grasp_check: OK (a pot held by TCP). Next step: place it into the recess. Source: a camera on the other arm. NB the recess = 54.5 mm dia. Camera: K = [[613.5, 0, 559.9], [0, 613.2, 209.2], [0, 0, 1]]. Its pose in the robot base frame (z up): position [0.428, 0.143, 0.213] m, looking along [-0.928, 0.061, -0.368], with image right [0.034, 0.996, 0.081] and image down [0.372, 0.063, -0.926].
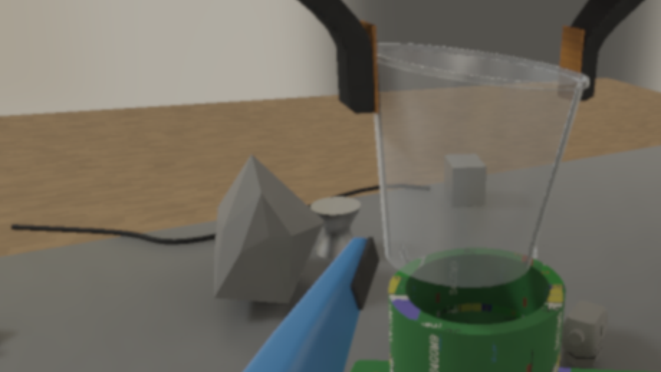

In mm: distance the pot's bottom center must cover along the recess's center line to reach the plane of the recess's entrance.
15.0 mm
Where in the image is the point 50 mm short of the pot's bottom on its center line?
(474, 118)
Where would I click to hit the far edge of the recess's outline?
(479, 253)
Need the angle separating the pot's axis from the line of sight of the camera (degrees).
66°
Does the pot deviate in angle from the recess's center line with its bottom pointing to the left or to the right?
left
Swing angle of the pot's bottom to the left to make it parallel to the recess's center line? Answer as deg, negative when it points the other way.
-4
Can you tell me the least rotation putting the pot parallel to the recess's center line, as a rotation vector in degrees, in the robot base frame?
[4, 3, 0]
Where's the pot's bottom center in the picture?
(459, 254)
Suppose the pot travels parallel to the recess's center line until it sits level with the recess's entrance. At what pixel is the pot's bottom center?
(458, 290)
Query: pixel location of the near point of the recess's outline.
(479, 324)
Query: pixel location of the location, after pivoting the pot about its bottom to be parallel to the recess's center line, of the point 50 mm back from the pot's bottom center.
(462, 119)
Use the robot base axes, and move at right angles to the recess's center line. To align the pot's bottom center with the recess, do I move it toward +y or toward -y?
+y
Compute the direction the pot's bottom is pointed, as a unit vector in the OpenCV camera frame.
[-0.15, 0.94, 0.32]
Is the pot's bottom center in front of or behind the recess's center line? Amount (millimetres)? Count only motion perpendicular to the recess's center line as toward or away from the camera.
in front, 4.0 mm
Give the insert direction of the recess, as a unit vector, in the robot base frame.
[0.00, 0.00, -1.00]
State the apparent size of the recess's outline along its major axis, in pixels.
145 px
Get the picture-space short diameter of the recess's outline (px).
71 px
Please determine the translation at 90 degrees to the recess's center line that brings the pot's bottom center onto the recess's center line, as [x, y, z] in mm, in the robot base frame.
[-4.7, 7.2, 0.0]
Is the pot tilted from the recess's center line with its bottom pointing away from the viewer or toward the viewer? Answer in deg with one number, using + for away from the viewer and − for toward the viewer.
-3
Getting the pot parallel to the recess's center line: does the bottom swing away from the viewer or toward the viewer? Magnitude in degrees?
away, 3°
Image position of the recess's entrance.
(479, 285)
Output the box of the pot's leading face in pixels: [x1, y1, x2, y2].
[385, 227, 529, 286]
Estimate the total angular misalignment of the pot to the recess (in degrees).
5°
